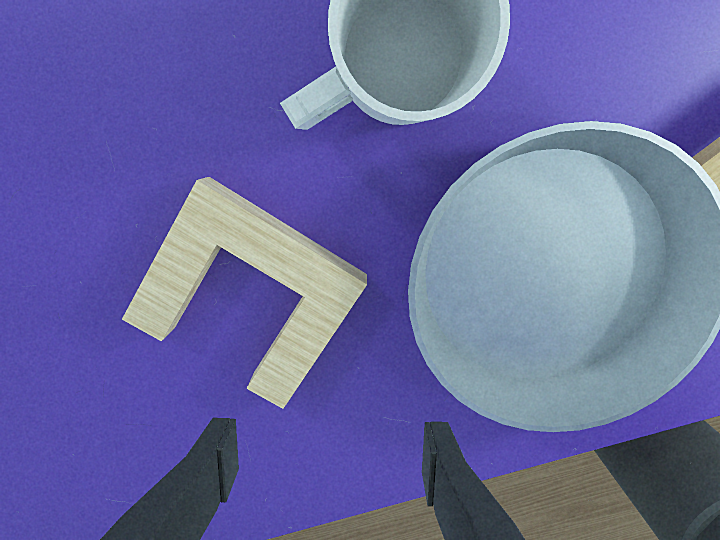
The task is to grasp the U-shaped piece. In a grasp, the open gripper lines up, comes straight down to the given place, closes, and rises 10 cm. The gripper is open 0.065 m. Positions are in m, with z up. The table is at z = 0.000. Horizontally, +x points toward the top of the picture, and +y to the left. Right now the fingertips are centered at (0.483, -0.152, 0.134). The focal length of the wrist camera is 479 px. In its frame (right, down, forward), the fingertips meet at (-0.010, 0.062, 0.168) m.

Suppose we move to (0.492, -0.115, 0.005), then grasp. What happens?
A finger hits the U-shaped piece on the way in.

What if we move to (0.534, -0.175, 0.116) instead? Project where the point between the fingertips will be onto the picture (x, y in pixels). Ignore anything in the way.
(394, 289)

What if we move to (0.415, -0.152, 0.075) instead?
(340, 487)
